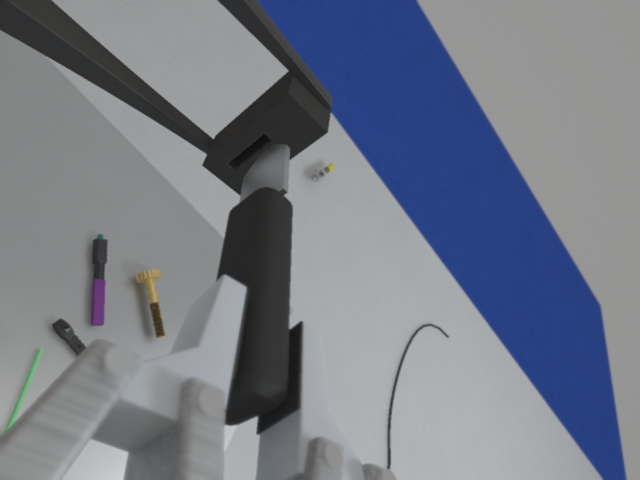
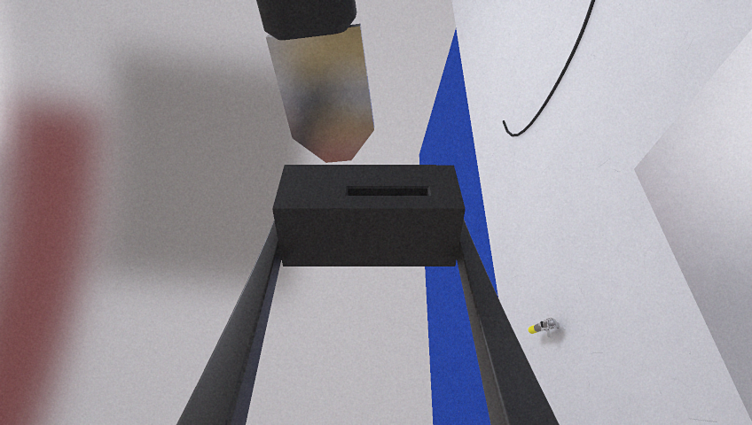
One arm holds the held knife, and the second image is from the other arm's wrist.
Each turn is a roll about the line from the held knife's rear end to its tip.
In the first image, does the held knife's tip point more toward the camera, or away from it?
Away

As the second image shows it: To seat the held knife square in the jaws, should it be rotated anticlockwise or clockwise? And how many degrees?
7 deg anticlockwise
